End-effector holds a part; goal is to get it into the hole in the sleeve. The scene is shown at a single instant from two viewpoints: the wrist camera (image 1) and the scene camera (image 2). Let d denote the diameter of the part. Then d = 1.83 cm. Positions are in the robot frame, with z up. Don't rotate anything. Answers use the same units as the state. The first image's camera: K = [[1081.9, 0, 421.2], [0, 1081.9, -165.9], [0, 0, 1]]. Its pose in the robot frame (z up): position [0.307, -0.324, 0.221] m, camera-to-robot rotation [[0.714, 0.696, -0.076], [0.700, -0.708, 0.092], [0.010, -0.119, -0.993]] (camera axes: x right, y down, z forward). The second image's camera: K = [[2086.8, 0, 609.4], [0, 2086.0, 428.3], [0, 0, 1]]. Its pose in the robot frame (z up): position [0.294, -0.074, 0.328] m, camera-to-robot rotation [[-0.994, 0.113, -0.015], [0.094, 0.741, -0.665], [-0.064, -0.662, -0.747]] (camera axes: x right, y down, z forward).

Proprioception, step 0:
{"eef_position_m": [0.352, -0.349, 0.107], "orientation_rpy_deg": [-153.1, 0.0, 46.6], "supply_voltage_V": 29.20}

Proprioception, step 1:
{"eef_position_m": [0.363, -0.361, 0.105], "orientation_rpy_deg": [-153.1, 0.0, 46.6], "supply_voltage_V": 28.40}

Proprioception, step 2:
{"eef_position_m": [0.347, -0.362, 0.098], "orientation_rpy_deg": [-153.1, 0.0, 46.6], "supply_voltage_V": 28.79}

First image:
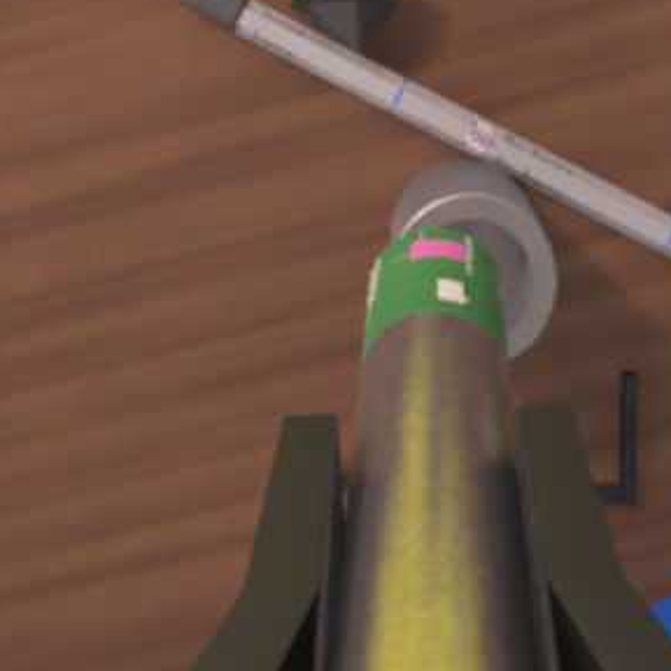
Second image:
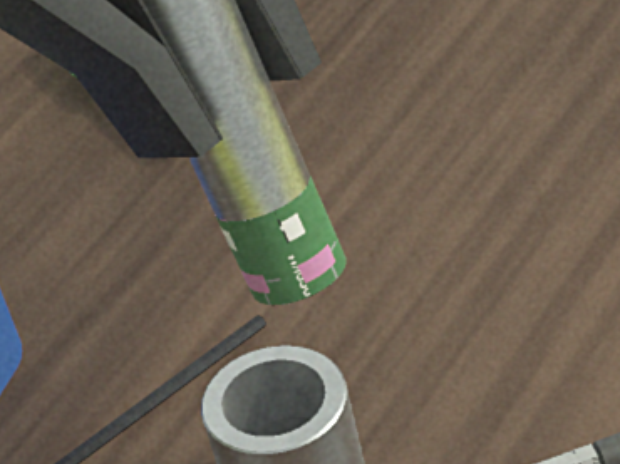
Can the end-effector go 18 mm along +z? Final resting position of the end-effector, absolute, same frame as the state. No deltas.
[0.347, -0.362, 0.116]

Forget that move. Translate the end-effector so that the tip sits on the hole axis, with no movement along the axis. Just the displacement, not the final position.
[0.011, -0.001, 0.000]
